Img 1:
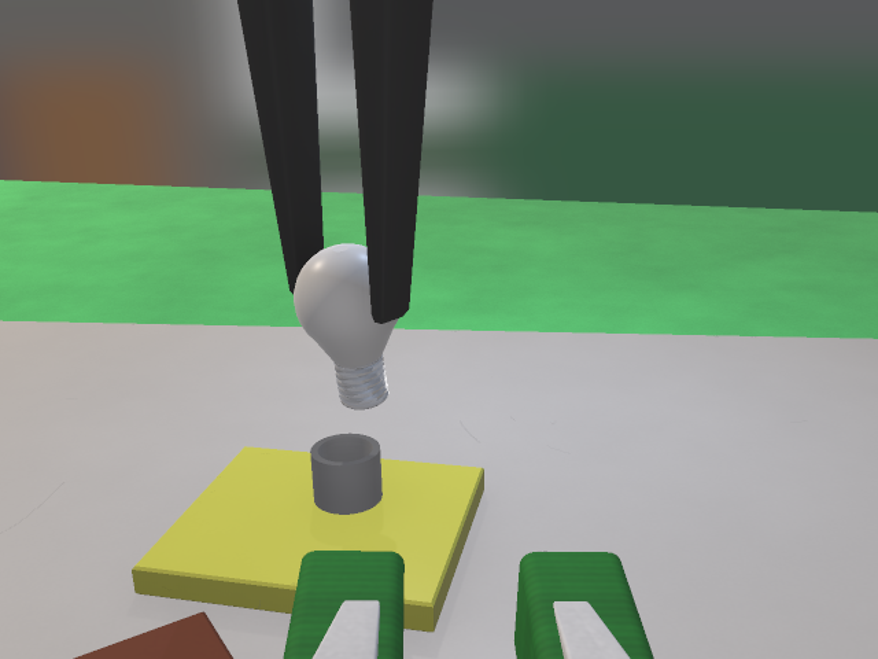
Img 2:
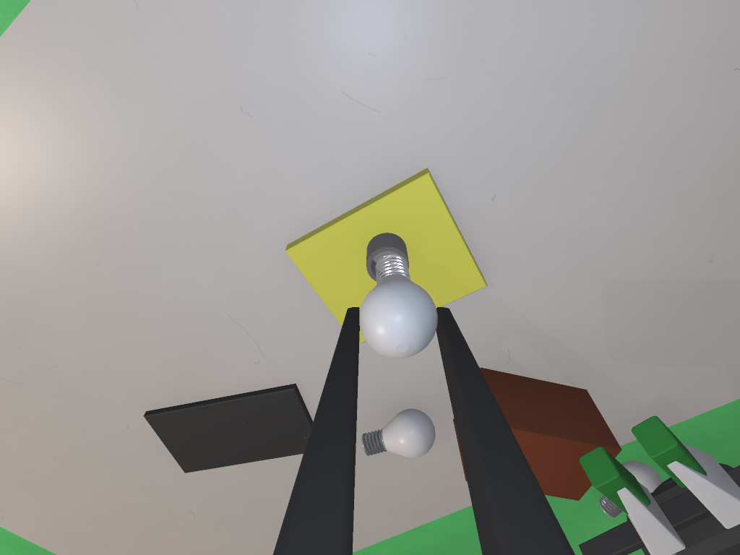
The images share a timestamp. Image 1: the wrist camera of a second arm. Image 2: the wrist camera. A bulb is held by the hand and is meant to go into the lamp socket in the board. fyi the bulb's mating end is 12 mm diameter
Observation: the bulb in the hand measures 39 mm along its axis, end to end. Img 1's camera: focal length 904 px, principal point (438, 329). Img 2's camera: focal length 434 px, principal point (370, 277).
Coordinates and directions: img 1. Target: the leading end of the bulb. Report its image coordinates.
(364, 397)

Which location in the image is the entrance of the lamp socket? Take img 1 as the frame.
(345, 449)

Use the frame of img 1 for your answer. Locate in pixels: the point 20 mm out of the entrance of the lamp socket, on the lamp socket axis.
(340, 371)

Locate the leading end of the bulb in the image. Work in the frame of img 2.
(391, 266)

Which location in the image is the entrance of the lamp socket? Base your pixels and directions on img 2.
(387, 266)

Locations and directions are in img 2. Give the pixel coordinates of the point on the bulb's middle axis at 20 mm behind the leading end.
(396, 304)

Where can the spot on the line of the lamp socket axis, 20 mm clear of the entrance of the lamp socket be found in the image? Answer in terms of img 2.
(389, 293)

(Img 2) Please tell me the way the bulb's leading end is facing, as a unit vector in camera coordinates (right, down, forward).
[-0.04, -0.64, 0.77]

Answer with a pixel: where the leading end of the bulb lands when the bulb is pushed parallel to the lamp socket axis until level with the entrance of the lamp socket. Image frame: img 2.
(390, 251)

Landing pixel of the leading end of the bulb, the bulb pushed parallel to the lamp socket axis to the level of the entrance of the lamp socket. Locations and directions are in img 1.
(366, 440)

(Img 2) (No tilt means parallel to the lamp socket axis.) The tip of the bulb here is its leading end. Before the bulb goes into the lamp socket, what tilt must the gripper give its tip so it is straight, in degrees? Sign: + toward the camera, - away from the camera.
-9°

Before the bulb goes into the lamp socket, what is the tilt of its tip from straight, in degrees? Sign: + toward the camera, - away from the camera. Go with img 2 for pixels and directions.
+9°

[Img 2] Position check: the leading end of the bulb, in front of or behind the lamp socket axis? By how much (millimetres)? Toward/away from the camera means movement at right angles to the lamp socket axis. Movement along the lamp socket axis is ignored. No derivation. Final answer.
6.2 mm in front

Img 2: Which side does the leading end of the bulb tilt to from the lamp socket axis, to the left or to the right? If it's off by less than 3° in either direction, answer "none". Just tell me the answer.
none

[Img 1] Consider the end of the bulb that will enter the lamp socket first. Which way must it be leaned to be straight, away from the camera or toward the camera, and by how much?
Toward the camera, 8°

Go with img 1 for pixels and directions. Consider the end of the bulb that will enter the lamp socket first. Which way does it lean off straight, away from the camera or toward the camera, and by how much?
Away from the camera, 8°
